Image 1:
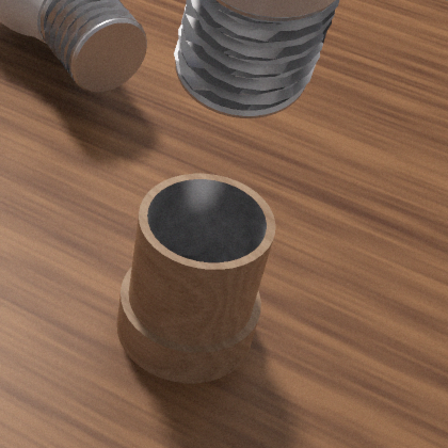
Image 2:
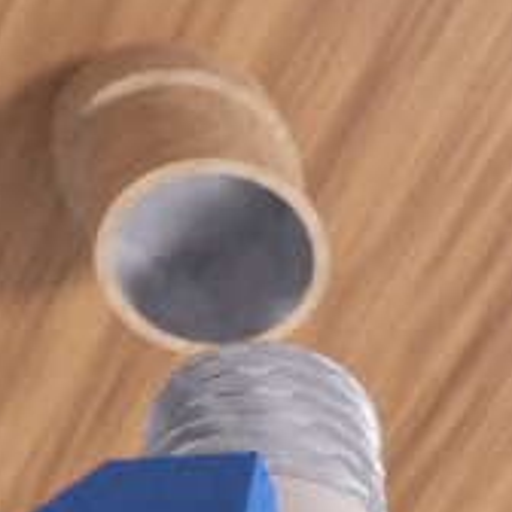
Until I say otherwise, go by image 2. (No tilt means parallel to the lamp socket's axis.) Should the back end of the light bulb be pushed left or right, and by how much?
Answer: Right, 11.8°
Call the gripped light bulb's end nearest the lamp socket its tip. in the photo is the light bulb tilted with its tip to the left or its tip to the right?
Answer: right
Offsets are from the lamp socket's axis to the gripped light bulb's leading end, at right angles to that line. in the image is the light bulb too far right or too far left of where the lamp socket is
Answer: too far left
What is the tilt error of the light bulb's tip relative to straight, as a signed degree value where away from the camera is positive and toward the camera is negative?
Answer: +1.8°
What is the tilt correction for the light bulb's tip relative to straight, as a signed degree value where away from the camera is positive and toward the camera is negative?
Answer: -1.8°
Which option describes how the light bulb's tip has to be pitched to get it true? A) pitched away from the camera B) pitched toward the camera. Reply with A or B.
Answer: B
